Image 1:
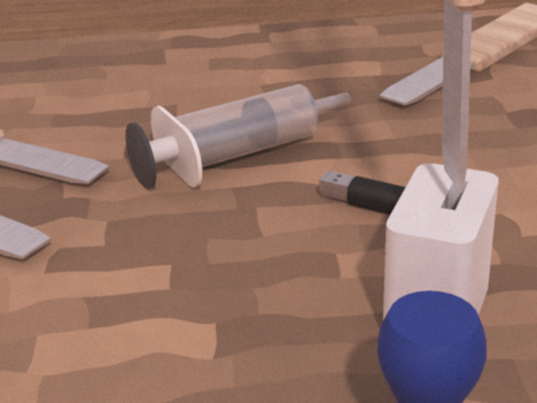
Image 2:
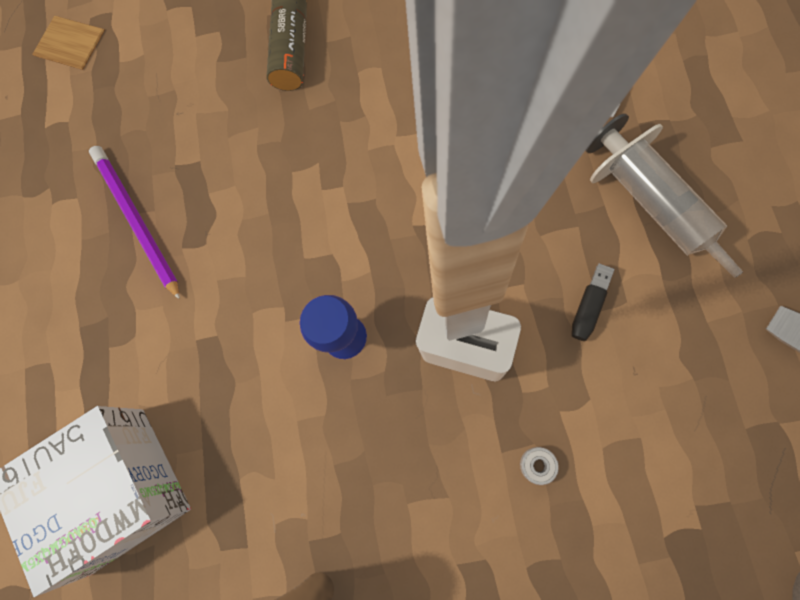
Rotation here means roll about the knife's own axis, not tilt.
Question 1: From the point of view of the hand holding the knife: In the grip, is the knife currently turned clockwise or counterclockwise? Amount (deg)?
0°

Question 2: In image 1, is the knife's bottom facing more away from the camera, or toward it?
Away

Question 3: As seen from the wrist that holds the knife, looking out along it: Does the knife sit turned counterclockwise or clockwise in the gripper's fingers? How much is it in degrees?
0°
